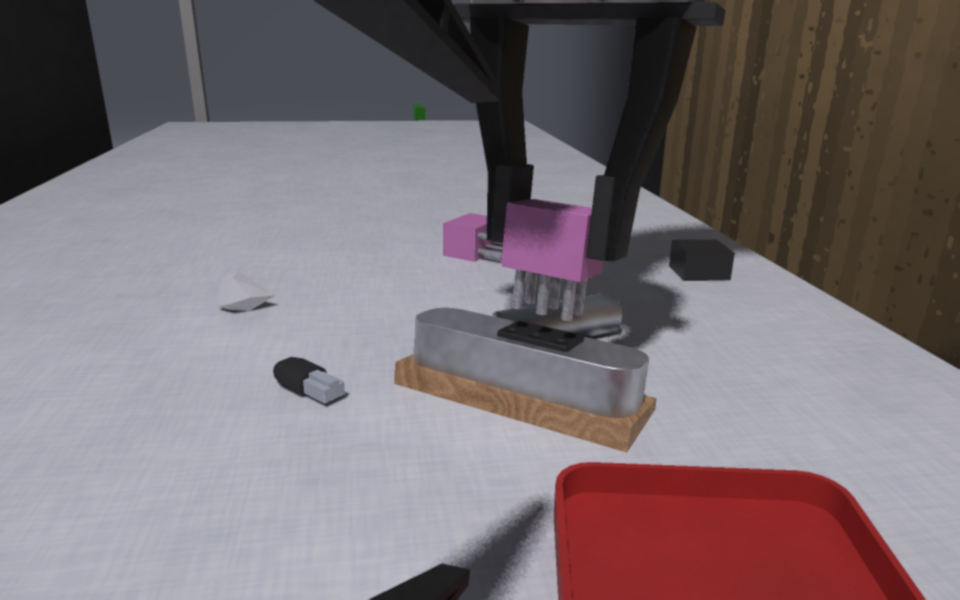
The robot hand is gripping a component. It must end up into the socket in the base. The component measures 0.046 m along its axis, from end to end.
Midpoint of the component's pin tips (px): (547, 310)
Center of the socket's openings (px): (541, 332)
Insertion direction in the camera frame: [-0.08, 0.96, 0.27]
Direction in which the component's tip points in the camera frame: [-0.08, 0.96, 0.28]
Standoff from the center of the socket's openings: 10 mm
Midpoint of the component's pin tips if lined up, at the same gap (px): (543, 310)
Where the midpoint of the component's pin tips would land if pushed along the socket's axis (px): (545, 333)
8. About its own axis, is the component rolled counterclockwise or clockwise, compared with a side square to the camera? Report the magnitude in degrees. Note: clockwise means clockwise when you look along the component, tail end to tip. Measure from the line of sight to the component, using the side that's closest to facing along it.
Clockwise, 24°
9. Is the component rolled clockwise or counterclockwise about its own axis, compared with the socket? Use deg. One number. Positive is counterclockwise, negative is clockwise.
-1
